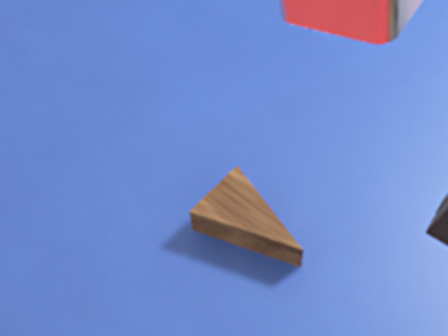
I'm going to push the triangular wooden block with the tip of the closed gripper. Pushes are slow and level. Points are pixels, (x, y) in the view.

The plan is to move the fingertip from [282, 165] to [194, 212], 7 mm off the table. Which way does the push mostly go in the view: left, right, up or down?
left

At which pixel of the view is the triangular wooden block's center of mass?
[242, 217]

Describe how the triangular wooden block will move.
It slides, and turns counterclockwise by about 65° (seen from above).
